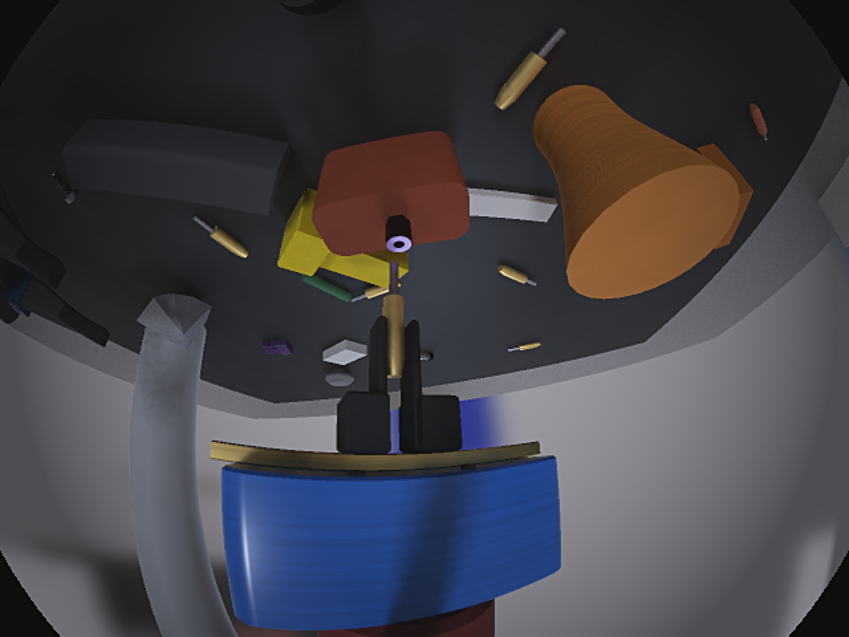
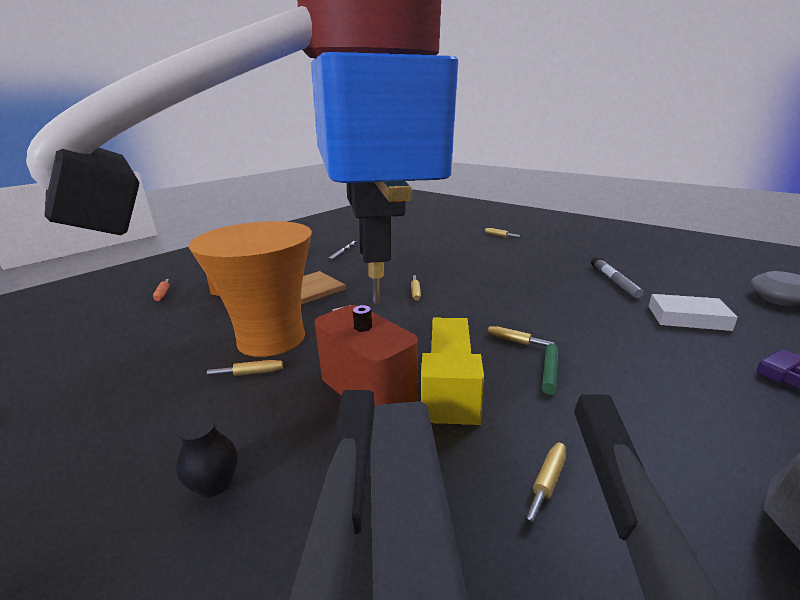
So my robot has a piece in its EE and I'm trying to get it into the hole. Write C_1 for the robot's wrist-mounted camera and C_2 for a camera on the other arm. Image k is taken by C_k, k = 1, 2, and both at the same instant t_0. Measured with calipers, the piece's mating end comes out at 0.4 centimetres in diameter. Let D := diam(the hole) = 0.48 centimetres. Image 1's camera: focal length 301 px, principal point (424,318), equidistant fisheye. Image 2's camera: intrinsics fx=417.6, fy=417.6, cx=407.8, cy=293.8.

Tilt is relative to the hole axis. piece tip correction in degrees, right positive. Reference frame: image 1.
-3.0
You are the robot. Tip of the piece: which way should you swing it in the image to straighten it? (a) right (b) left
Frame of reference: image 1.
b
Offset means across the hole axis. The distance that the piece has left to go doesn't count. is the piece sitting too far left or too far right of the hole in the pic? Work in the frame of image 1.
too far left
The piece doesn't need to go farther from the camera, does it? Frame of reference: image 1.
No, it doesn't.
